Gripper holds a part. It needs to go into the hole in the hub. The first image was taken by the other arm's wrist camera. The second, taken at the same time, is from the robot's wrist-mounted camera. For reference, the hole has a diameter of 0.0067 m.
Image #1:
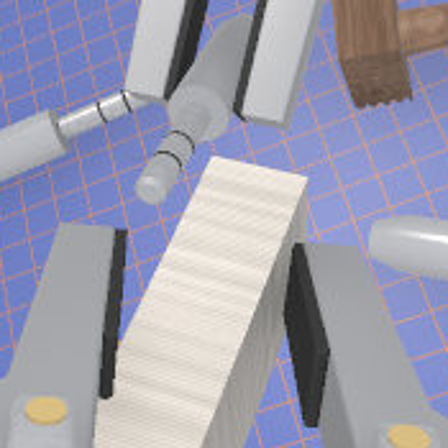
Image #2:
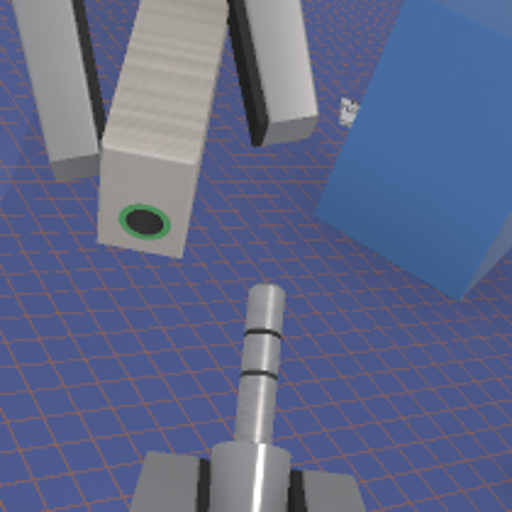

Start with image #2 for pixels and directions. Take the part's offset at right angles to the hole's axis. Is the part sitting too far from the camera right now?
Yes
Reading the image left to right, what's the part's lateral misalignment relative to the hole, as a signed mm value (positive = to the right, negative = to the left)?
+23.3 mm
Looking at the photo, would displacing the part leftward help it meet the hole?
Yes
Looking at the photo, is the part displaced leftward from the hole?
No
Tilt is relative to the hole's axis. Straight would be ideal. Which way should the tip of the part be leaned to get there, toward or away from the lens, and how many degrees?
Away from the lens, 14.1°
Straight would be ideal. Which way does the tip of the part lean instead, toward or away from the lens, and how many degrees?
Toward the lens, 14.1°
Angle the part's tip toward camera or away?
away
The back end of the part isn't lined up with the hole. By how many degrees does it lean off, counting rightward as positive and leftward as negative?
+3.3°
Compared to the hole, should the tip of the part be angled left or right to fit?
Right.
